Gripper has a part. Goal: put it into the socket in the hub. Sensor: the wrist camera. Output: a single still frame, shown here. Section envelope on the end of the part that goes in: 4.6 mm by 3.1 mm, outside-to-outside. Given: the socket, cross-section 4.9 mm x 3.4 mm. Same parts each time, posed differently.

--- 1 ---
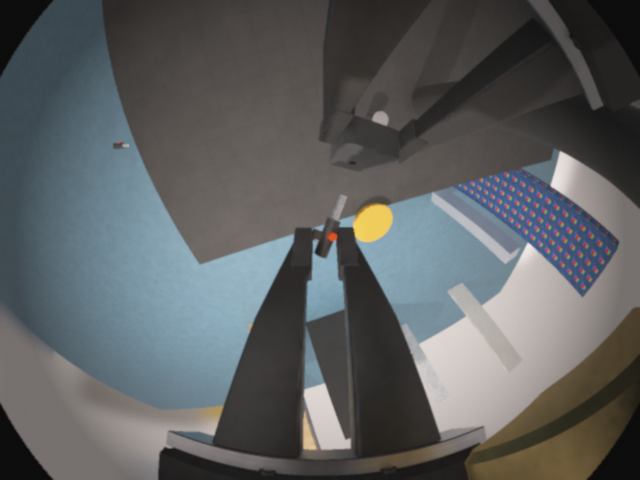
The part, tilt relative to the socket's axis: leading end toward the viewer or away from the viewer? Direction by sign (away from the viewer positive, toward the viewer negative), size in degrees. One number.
-7
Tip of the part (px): (343, 195)
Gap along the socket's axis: 18.1 mm

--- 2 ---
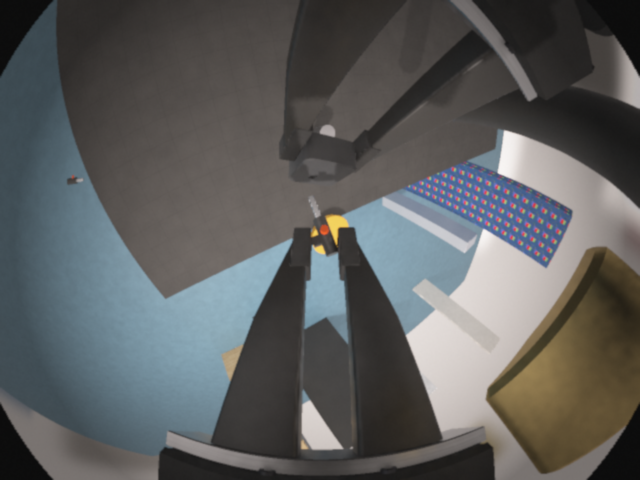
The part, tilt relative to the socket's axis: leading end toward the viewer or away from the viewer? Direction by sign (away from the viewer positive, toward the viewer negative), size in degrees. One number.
7
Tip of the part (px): (310, 197)
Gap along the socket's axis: 11.7 mm

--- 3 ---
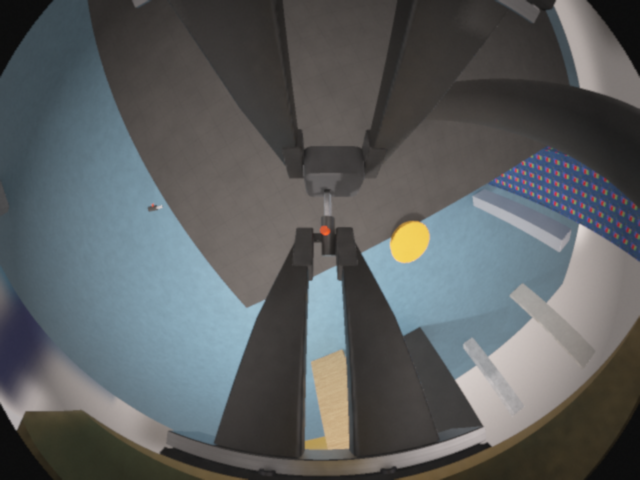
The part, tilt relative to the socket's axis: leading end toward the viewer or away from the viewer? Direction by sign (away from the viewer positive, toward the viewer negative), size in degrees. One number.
1
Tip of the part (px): (327, 194)
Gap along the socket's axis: 1.5 mm

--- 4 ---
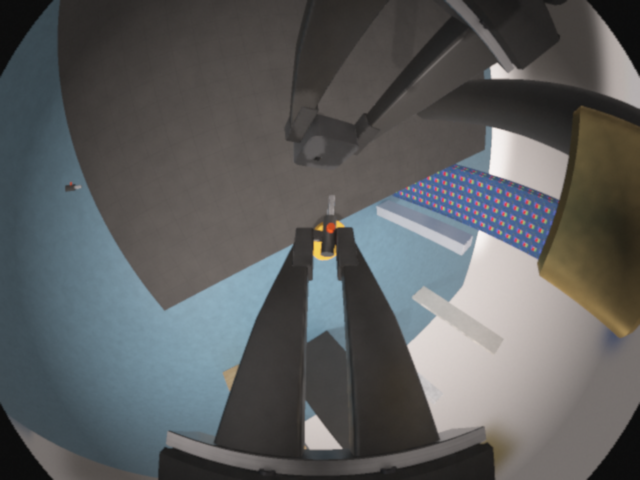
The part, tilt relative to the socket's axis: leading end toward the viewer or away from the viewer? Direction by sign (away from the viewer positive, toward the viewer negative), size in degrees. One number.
9
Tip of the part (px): (331, 196)
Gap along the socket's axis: 23.6 mm

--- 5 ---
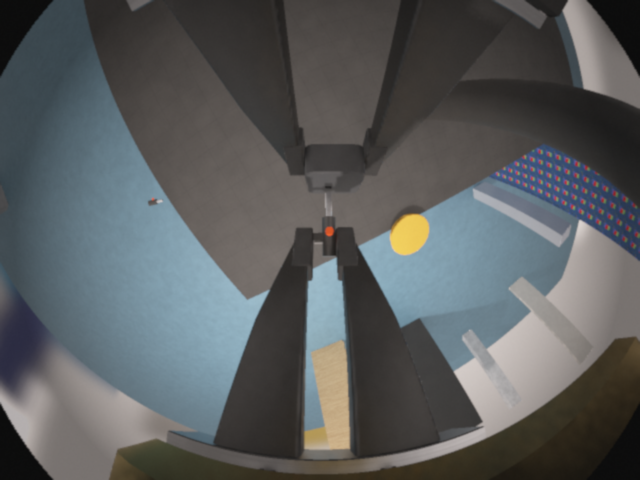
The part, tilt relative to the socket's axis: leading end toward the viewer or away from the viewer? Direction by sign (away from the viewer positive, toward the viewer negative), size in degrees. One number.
0
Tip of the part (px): (328, 193)
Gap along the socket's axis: 3.7 mm

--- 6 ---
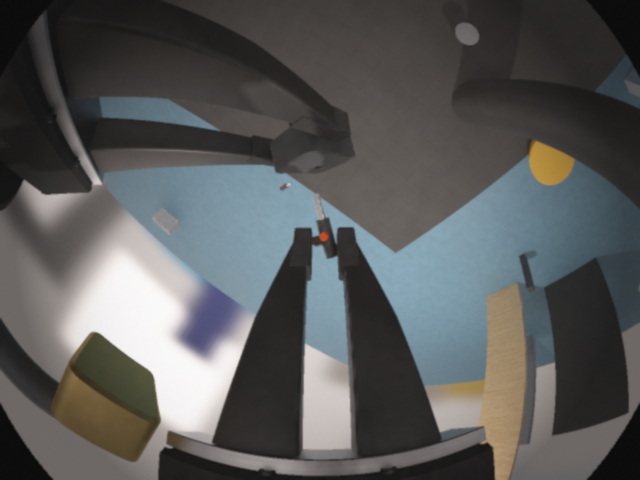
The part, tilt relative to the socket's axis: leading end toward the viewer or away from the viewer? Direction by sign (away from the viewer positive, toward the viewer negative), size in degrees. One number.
-4
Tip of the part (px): (315, 194)
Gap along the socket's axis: 13.0 mm
